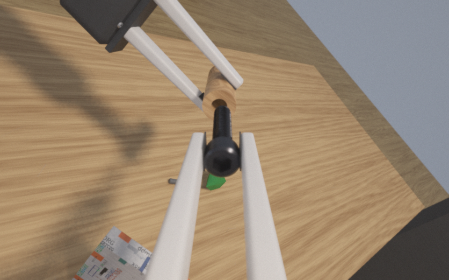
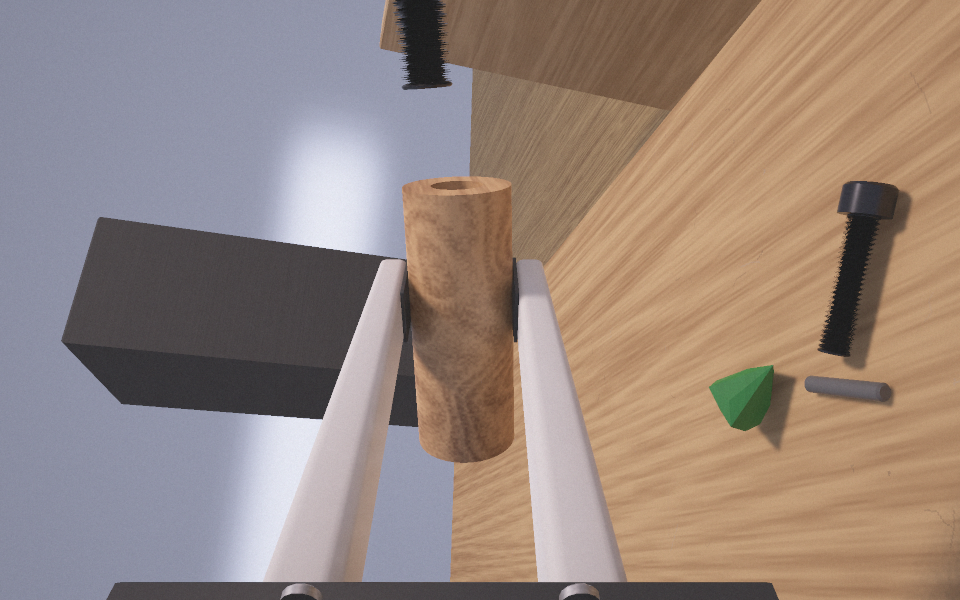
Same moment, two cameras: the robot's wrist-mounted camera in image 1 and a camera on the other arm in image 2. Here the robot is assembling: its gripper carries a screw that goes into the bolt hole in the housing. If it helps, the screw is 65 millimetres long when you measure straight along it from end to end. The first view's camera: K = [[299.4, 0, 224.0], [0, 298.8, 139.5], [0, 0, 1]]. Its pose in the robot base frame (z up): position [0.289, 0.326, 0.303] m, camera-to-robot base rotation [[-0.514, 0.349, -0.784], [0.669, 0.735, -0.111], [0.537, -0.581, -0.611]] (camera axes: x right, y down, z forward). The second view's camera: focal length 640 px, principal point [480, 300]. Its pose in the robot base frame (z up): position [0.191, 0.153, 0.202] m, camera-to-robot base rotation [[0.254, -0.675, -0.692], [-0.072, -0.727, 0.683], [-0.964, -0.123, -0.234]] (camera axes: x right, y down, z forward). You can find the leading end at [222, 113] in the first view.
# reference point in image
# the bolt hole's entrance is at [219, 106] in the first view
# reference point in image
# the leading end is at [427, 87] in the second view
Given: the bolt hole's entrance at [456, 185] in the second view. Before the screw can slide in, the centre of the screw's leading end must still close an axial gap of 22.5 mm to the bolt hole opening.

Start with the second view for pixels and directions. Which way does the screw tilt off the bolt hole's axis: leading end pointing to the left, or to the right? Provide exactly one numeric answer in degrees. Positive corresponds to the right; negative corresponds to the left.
2
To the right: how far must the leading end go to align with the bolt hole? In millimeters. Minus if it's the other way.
5.8
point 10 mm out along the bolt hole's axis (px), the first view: [218, 111]
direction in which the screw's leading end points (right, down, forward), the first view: [0.00, -0.47, 0.88]
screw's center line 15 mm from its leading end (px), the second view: [420, 15]
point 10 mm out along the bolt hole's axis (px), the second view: [455, 142]
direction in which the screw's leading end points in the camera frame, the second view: [0.07, 0.94, 0.35]
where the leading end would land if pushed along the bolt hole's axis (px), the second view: [432, 186]
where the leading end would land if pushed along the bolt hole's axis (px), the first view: [223, 100]
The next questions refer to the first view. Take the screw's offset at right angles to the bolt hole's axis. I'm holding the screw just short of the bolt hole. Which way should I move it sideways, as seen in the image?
Left.
